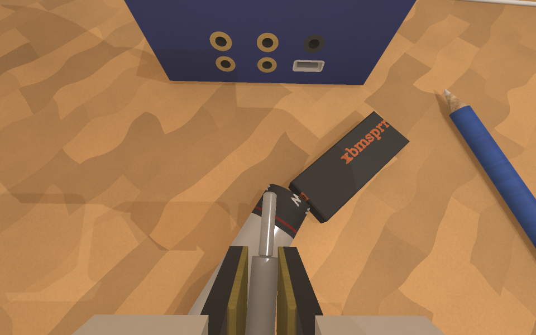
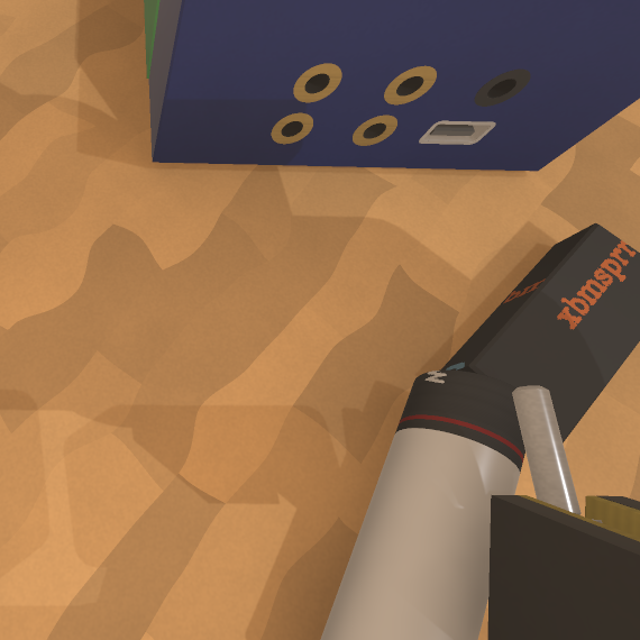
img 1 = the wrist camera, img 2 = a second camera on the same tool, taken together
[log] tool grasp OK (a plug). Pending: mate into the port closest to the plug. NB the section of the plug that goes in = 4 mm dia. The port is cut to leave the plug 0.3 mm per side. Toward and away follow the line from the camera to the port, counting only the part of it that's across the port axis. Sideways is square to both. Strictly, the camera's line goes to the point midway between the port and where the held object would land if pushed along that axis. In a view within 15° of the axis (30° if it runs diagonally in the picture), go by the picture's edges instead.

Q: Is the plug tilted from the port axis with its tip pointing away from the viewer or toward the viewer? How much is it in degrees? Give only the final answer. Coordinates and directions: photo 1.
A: Toward, 1.1°
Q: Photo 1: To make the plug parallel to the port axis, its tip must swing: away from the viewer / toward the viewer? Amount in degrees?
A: Away, 1.1°
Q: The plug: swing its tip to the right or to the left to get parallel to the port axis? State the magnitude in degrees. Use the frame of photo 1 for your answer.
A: Left, 3.8°
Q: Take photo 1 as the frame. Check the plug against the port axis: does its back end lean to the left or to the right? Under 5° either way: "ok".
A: ok
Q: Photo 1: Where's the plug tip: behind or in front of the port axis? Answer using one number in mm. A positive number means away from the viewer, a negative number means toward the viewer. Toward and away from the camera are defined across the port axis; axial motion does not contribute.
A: -2.4
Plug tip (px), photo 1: (270,192)
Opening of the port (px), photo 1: (267,42)
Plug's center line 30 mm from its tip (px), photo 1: (261,307)
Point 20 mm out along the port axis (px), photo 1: (267,81)
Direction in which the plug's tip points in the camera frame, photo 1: [0.07, -0.94, 0.32]
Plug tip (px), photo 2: (529,387)
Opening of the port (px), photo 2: (409,86)
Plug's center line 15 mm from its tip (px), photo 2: (555,493)
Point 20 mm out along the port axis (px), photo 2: (434,164)
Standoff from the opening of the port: 63.7 mm
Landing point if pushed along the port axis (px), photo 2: (424,75)
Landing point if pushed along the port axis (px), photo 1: (271,37)
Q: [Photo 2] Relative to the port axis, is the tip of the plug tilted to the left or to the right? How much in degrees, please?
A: Right, 3.5°
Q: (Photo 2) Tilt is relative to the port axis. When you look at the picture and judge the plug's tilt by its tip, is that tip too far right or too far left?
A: The tip is too far right.
